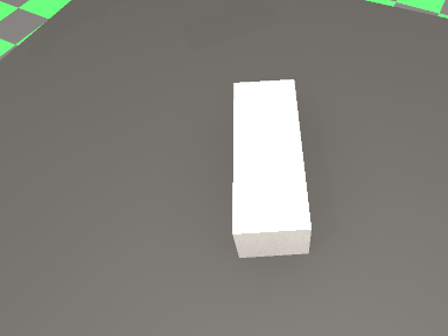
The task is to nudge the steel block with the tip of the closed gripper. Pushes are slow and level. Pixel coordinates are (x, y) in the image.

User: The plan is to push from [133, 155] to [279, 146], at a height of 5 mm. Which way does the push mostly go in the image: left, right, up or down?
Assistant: right

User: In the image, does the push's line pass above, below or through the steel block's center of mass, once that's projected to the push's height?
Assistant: Above it

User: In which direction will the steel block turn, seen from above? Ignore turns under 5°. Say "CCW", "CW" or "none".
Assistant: CW
